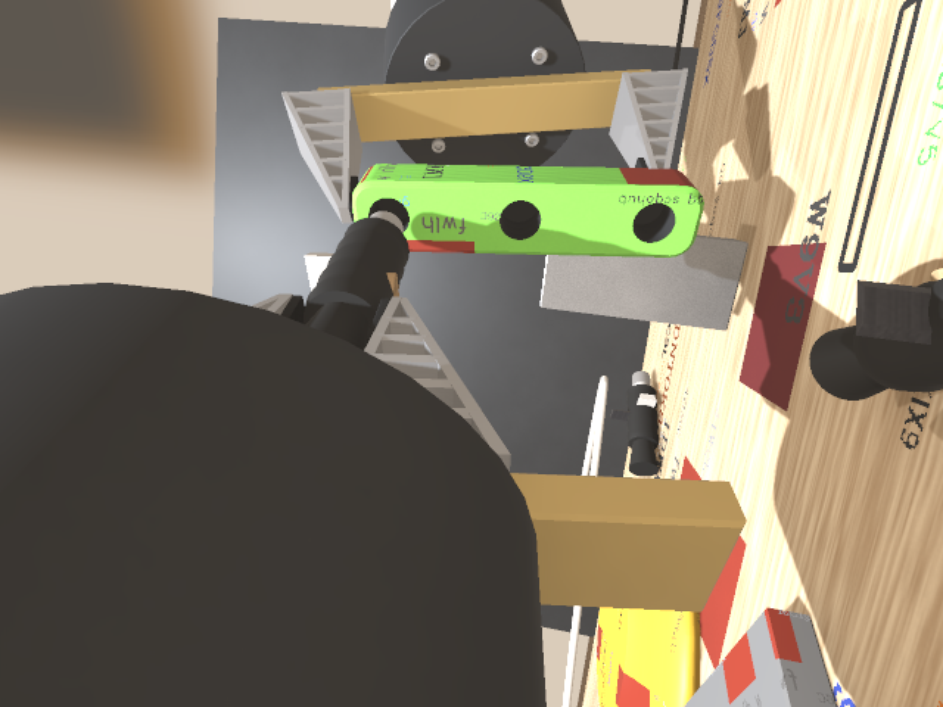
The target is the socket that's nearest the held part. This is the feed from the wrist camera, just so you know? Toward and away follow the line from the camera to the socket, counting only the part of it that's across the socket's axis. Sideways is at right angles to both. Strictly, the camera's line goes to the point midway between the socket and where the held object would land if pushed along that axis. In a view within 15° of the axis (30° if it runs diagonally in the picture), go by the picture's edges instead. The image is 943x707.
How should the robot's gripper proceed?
It's lined up and straight, so push it straight in.
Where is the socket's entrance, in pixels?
(389,217)
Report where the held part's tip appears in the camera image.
(385,228)
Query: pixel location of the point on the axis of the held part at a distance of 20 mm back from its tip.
(369,263)
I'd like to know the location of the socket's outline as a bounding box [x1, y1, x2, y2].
[368, 197, 409, 237]
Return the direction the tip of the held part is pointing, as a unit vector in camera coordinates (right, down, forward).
[0.05, -0.59, 0.81]
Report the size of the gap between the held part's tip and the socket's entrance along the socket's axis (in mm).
6
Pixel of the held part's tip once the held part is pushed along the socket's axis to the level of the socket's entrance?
(389,219)
